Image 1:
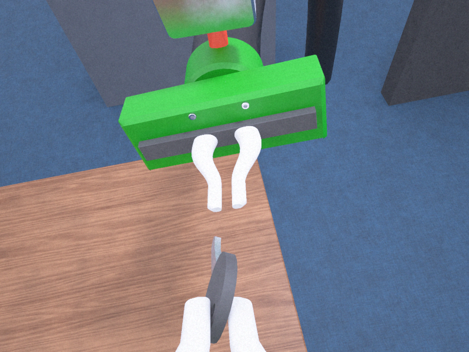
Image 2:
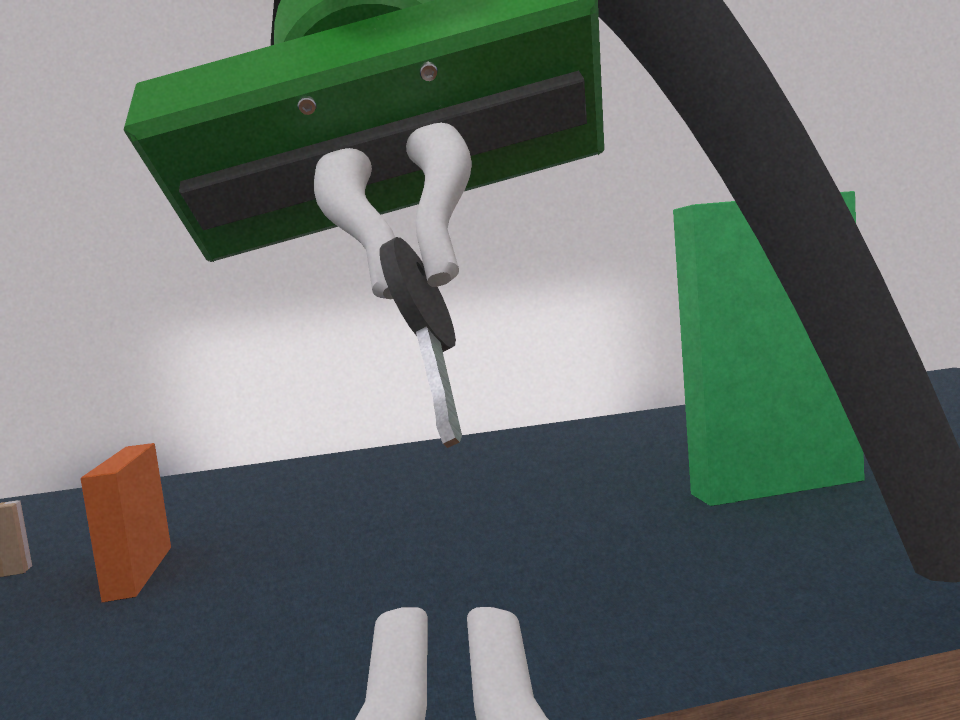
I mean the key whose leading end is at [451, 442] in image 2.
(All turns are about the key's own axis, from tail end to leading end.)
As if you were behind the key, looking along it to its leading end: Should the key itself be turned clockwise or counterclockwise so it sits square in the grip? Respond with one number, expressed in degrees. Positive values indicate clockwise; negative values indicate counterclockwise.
-15.7
